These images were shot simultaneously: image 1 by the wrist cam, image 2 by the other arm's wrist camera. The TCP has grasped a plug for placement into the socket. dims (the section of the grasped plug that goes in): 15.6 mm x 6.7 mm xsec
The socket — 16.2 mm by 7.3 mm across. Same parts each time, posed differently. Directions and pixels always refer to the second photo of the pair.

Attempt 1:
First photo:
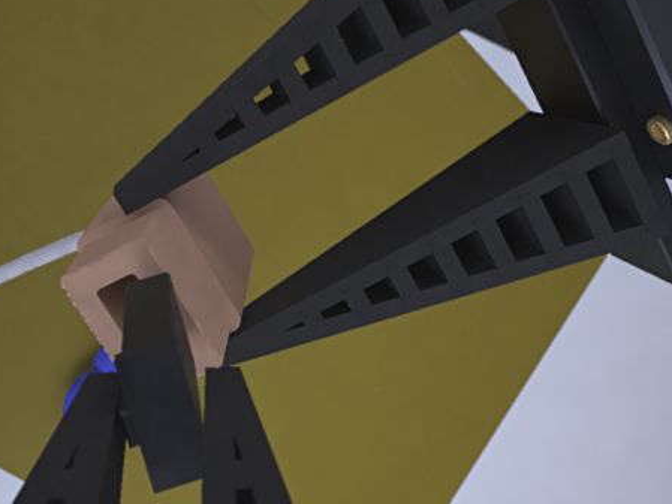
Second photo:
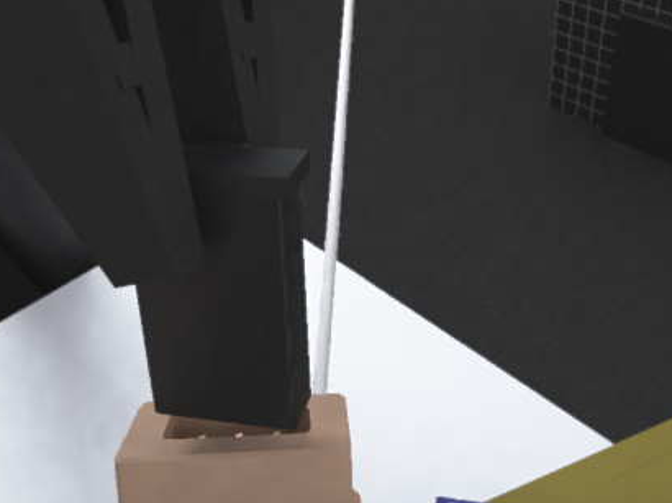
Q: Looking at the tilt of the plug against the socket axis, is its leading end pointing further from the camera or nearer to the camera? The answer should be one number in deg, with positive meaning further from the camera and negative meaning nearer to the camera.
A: 14.3
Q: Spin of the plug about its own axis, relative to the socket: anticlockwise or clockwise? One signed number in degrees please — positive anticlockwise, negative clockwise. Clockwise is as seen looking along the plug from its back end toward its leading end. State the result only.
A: -15.8
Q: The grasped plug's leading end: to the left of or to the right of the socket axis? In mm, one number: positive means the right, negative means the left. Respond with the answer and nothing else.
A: -0.4
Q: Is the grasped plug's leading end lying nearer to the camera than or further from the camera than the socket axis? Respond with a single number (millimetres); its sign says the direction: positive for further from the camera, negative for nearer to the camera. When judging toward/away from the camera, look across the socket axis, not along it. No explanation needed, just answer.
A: -4.6
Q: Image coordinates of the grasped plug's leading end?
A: (234, 404)
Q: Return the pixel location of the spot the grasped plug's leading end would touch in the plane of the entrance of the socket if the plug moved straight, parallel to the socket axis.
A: (236, 440)
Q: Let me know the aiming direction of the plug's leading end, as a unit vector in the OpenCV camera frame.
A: [0.02, 0.89, 0.45]
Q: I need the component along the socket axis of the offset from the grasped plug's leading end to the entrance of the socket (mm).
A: 4.1 mm

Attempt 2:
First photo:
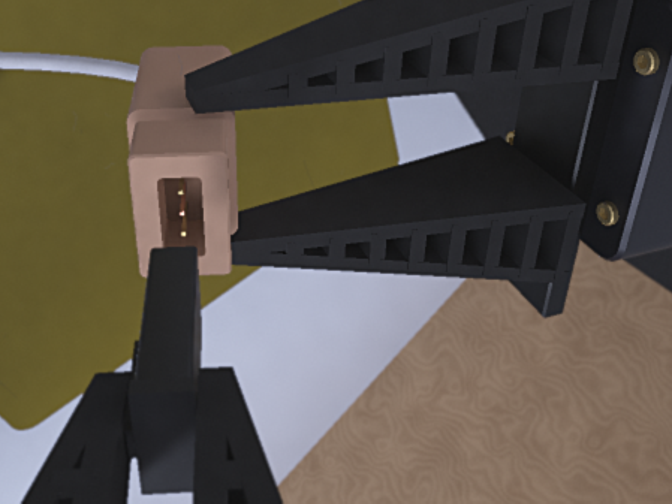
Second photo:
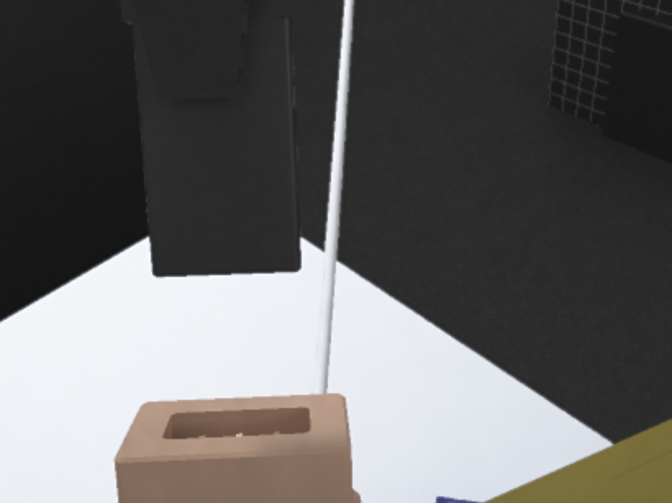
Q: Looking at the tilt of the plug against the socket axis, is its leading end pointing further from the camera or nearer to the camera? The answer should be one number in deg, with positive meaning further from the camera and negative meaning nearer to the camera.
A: 0.0
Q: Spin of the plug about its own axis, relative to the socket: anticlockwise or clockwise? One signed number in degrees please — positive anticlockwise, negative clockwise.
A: 0.0
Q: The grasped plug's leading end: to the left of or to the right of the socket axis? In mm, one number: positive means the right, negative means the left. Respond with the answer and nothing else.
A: 0.0
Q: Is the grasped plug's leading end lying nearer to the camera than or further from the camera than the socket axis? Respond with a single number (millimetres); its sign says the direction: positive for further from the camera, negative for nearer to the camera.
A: 0.0
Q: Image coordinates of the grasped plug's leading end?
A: (229, 268)
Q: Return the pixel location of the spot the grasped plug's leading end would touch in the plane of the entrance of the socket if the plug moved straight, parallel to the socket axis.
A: (238, 422)
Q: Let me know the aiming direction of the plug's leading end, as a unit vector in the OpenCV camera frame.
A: [0.03, 0.98, 0.22]
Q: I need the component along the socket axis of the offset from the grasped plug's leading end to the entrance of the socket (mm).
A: 18.0 mm
